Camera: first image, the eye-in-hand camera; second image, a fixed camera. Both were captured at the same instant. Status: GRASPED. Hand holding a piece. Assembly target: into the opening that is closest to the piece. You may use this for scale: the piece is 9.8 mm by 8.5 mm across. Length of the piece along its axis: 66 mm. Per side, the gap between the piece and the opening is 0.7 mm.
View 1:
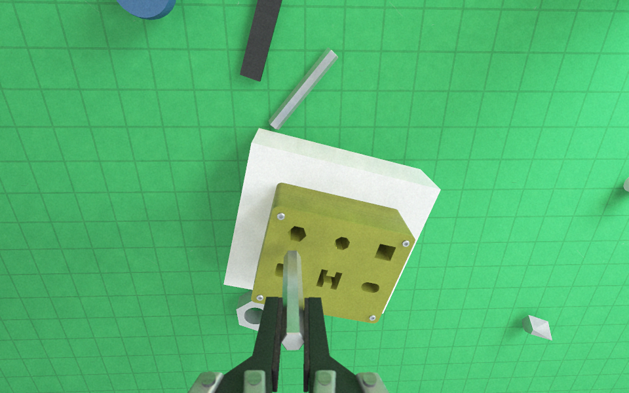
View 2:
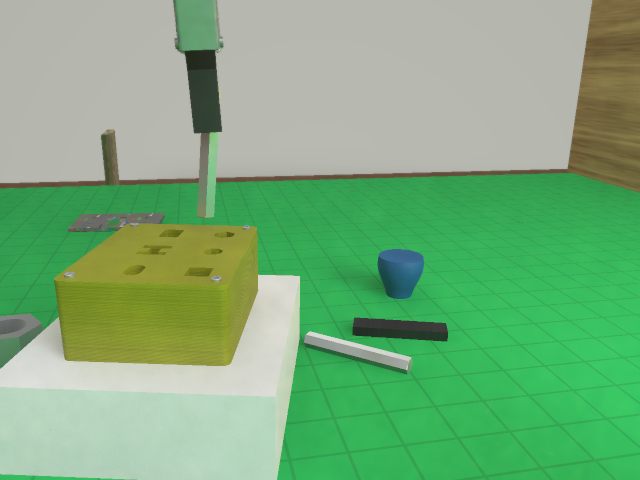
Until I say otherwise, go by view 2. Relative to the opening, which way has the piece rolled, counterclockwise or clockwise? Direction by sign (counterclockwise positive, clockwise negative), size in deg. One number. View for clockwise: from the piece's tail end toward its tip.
13
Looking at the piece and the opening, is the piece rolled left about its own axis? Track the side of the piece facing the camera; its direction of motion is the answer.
No
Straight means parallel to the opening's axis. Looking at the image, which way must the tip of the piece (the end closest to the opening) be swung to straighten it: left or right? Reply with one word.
right
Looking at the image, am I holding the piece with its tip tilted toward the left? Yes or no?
Yes
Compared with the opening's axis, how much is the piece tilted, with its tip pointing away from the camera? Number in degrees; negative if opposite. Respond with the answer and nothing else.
1
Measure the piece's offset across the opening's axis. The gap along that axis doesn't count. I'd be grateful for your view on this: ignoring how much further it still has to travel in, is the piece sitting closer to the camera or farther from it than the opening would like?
farther
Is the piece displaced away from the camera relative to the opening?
Yes
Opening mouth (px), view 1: (297, 234)
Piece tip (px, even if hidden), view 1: (292, 256)
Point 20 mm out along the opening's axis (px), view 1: (296, 253)
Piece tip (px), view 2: (205, 216)
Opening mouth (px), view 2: (224, 234)
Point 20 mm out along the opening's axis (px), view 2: (223, 197)
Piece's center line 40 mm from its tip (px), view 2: (209, 138)
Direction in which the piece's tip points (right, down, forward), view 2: [-0.11, 0.95, 0.31]
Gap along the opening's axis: 9.8 mm
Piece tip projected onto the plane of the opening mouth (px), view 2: (206, 234)
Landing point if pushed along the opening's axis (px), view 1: (292, 247)
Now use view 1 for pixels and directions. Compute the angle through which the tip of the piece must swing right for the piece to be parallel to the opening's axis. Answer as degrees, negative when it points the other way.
1
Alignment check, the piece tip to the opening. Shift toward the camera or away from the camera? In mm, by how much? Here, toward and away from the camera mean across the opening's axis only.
Toward, 9.3 mm
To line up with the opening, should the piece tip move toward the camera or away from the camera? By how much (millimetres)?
Toward, 9.3 mm
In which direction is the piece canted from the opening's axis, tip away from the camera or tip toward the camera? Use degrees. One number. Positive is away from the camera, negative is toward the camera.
5
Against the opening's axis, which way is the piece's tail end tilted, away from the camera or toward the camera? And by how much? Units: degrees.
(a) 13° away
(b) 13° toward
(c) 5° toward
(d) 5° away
c
